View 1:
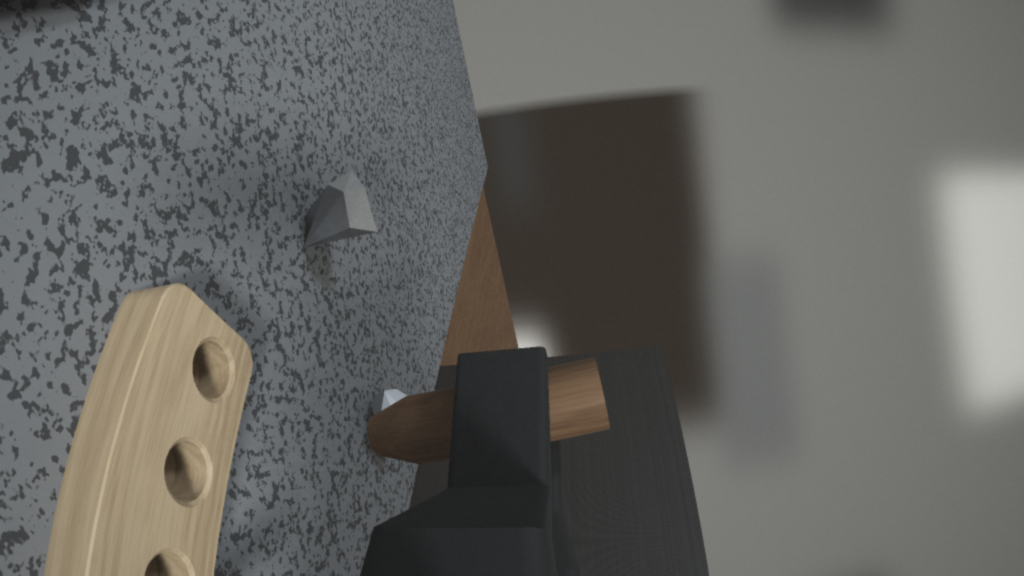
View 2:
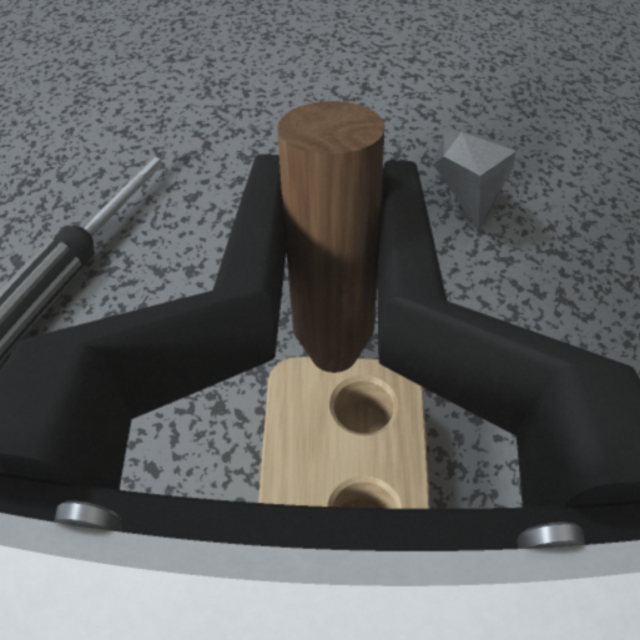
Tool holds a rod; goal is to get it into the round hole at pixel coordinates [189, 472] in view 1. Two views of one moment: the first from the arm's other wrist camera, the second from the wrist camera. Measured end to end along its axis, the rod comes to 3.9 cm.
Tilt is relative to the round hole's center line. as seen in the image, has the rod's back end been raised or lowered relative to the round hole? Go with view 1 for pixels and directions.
it's been raised.

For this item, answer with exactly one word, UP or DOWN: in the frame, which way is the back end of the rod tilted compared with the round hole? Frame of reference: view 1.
UP

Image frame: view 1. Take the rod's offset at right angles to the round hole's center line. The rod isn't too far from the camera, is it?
No, it isn't.
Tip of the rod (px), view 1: (376, 435)
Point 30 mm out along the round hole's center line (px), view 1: (293, 482)
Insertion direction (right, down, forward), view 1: [-0.98, 0.11, 0.14]
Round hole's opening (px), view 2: (364, 510)
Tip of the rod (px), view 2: (334, 354)
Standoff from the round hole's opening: 51 mm
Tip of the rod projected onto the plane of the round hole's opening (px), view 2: (326, 479)
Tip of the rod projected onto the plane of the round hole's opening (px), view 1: (171, 429)
